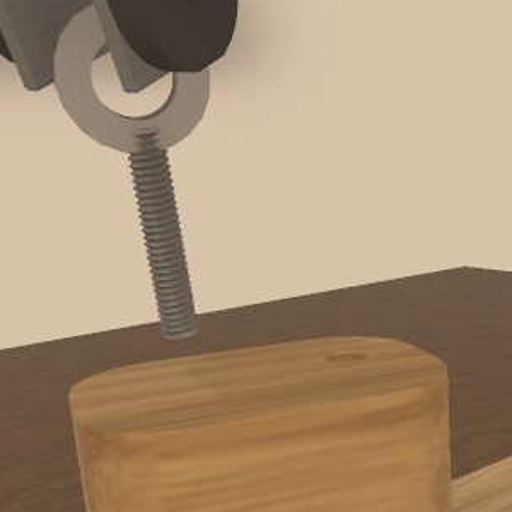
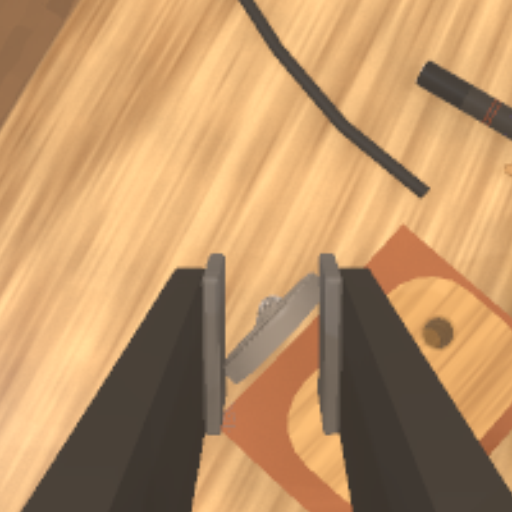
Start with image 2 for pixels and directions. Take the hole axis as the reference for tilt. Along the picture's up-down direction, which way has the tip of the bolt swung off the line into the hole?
Upward

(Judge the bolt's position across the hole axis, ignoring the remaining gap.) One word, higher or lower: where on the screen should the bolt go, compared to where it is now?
lower

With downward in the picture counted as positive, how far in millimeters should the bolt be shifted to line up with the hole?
+5.8 mm

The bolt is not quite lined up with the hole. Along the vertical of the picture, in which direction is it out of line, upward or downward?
Upward

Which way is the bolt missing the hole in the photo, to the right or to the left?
It's missing it to the left.

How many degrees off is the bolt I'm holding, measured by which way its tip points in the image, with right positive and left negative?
-4°
